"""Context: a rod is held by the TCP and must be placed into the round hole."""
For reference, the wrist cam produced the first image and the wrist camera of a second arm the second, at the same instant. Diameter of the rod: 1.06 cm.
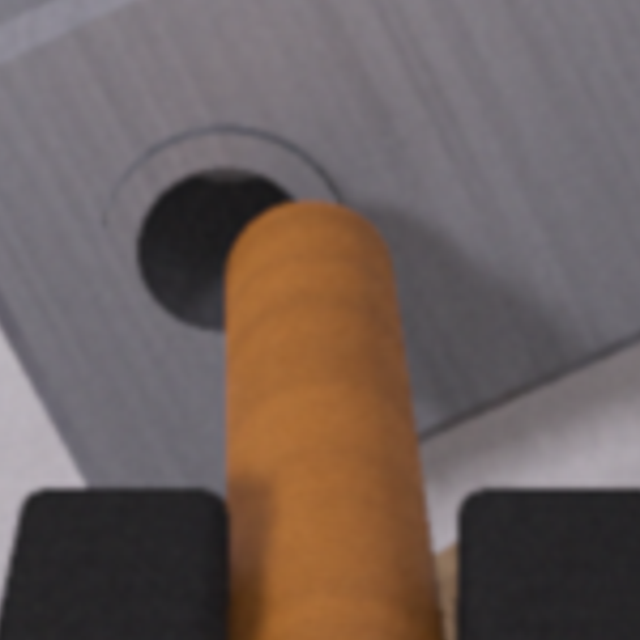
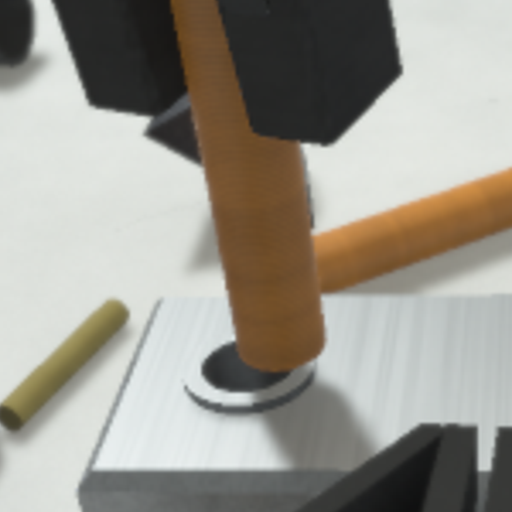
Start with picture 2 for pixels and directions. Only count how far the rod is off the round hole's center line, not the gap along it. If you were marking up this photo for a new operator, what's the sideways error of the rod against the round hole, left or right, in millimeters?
Right, 4.4 mm

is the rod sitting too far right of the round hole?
yes

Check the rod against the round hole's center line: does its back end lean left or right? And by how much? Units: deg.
1° left

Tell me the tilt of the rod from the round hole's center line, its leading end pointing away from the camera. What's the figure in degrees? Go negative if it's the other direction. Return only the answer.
2

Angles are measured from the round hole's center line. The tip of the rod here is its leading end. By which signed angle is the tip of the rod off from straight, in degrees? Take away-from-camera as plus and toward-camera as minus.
+2°

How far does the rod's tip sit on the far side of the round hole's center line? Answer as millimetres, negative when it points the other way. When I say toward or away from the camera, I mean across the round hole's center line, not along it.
-3.3
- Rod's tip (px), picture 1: (310, 277)
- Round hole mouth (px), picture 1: (224, 250)
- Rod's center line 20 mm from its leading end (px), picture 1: (322, 456)
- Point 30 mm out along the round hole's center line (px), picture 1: (217, 502)
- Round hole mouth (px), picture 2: (248, 364)
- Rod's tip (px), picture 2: (282, 343)
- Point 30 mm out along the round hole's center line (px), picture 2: (212, 139)
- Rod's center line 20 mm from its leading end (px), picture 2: (258, 196)
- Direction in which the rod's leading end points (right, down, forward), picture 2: [0.08, 0.78, 0.62]
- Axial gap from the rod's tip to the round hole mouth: 4.6 mm
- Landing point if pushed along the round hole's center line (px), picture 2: (286, 374)
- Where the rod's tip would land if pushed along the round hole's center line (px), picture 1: (308, 246)
